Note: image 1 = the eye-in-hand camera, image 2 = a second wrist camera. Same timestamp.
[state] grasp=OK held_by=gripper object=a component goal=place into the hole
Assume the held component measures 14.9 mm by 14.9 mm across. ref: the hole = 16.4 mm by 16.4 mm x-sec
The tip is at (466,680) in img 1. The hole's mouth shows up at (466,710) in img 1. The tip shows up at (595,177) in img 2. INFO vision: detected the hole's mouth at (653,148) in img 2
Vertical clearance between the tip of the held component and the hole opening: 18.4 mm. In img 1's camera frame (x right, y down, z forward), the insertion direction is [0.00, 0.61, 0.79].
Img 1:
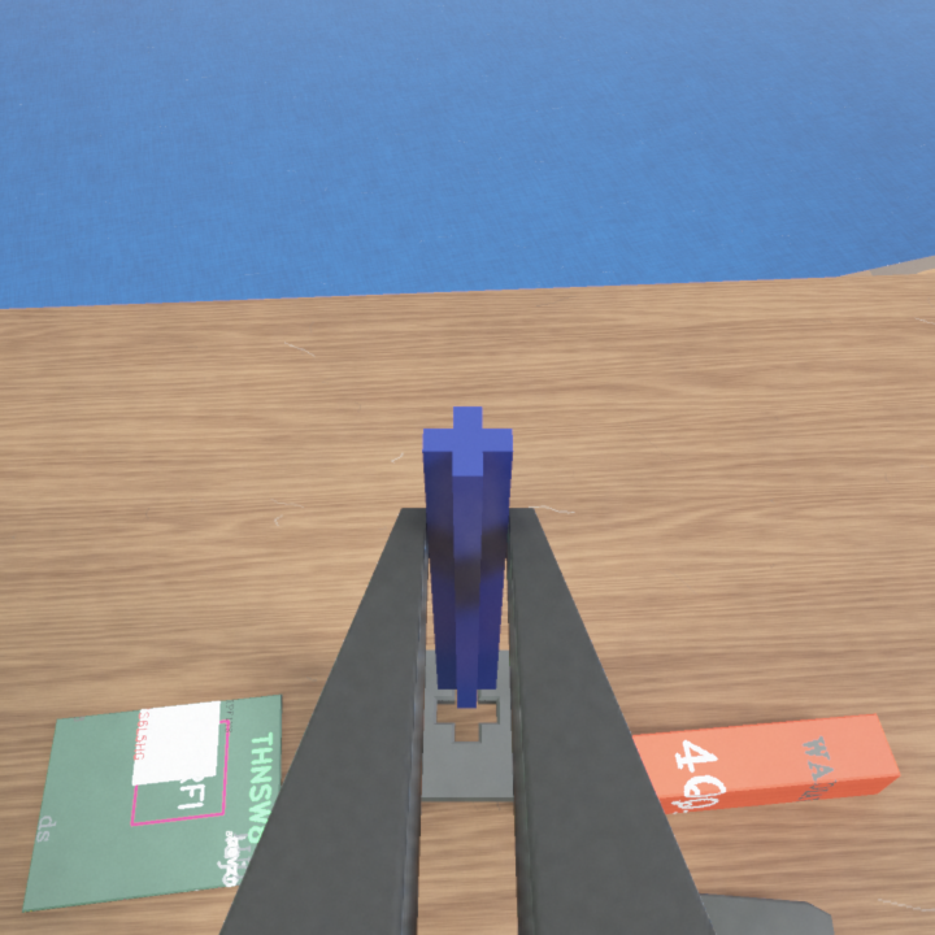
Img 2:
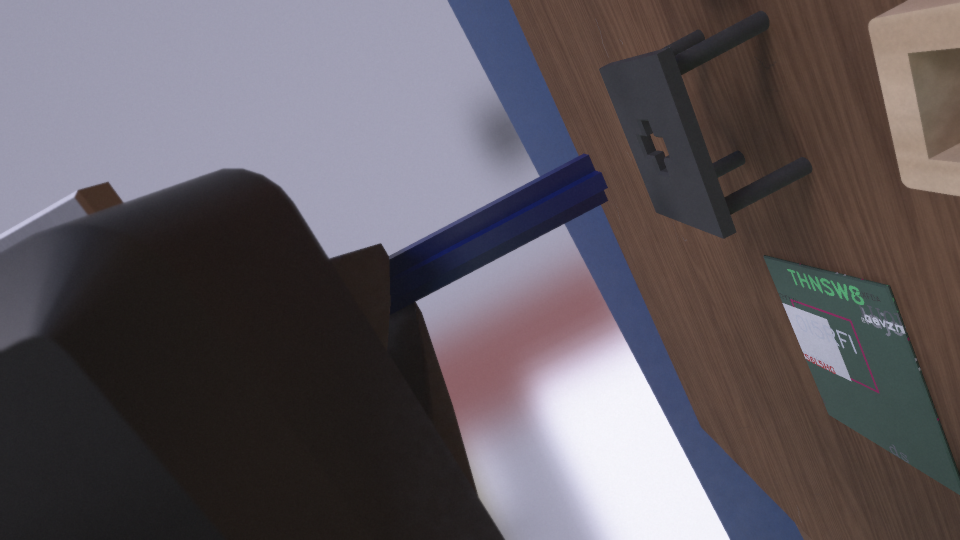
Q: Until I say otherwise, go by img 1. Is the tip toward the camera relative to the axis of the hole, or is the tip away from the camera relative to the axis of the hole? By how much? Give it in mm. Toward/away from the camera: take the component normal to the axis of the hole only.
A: Away, 0.7 mm
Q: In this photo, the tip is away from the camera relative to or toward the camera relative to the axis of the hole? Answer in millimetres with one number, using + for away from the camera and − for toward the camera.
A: 0.7
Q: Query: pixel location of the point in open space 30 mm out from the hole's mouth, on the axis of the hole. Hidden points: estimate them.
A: (466,663)
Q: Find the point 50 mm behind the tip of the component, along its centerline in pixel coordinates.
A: (467,582)
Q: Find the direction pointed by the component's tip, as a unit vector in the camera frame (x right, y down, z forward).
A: [0.00, 0.61, 0.79]
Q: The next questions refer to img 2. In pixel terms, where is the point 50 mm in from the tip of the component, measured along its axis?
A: (445,256)
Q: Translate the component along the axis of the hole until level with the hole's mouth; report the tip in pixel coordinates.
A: (651,147)
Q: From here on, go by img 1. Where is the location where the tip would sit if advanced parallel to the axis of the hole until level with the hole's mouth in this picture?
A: (467,707)
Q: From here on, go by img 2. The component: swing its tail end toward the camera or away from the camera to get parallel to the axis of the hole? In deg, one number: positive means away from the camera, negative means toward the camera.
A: 0
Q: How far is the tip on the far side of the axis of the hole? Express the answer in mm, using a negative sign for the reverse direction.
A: 0.6
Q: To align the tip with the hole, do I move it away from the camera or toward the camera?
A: Toward
